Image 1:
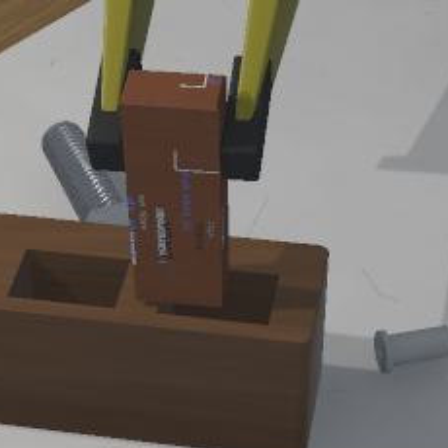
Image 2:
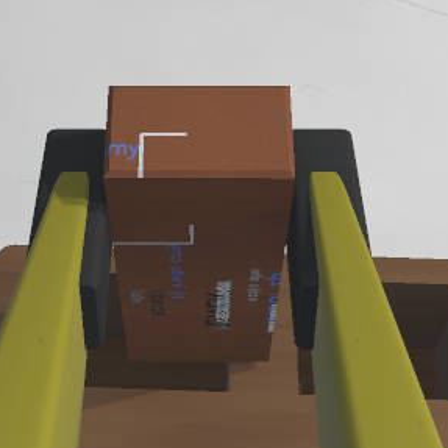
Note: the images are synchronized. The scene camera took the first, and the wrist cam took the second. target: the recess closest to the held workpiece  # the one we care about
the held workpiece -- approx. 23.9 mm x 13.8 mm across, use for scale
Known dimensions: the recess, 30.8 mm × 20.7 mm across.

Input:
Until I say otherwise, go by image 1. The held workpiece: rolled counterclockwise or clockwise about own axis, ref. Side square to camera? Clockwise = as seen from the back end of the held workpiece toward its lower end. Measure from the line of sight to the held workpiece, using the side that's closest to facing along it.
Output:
clockwise
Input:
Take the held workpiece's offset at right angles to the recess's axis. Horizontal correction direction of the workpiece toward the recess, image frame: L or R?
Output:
R
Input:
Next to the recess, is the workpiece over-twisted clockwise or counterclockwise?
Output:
counterclockwise
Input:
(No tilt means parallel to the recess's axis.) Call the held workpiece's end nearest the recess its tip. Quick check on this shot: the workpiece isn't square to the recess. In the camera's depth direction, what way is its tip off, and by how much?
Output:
Away from the camera, 1.6°
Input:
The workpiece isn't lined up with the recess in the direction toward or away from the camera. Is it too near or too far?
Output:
Too far
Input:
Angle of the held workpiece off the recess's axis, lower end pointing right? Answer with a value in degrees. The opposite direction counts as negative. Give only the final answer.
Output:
0.3
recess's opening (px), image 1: (218, 293)
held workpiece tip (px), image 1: (183, 288)
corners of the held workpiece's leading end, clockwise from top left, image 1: (146, 270), (226, 276), (220, 307), (139, 300)
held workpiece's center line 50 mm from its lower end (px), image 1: (175, 139)
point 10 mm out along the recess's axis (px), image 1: (218, 265)
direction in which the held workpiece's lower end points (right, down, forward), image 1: [0.04, 0.63, 0.78]
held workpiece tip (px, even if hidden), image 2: (198, 323)
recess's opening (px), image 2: (142, 329)
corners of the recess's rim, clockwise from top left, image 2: (61, 271), (231, 277), (229, 392), (48, 385)
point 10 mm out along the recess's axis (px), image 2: (140, 308)
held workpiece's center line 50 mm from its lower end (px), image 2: (199, 185)
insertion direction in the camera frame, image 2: [0.00, 0.56, 0.83]
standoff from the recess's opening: 1.4 mm
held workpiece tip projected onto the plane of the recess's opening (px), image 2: (198, 326)
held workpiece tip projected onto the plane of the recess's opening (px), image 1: (183, 292)
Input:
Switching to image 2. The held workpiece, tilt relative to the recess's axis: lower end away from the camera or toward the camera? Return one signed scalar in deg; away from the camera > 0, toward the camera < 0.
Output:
-1.6
